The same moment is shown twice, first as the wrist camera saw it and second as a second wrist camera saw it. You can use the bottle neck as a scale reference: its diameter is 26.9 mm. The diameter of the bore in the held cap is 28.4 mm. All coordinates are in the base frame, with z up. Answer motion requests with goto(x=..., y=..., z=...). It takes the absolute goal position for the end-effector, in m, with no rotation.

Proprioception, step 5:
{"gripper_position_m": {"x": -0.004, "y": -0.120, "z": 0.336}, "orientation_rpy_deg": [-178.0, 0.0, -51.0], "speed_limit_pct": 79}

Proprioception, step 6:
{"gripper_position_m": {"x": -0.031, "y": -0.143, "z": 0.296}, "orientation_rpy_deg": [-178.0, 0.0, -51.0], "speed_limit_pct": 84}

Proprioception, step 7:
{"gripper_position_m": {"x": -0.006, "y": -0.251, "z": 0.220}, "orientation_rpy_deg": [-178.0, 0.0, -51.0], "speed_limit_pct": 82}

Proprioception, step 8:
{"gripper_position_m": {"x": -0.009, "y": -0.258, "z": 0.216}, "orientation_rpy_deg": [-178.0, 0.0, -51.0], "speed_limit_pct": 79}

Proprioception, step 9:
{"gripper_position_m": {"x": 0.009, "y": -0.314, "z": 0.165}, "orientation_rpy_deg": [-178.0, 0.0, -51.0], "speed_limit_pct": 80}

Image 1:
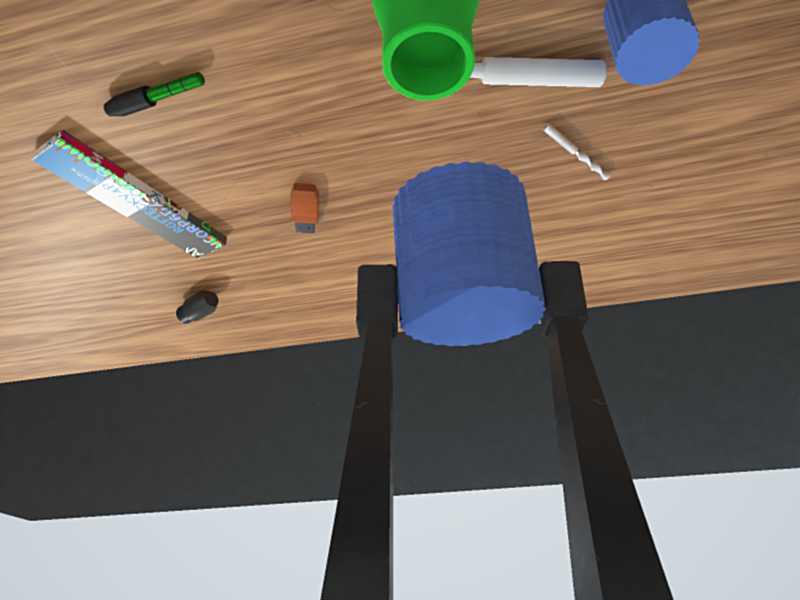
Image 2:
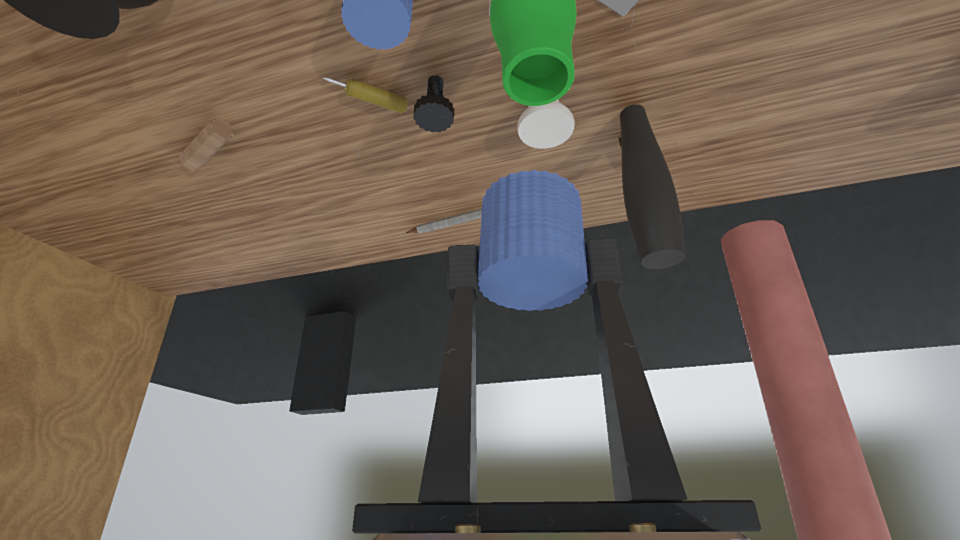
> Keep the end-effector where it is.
goto(x=0.009, y=-0.314, z=0.165)

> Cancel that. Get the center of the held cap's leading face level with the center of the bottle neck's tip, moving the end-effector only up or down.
goto(x=0.009, y=-0.314, z=0.111)
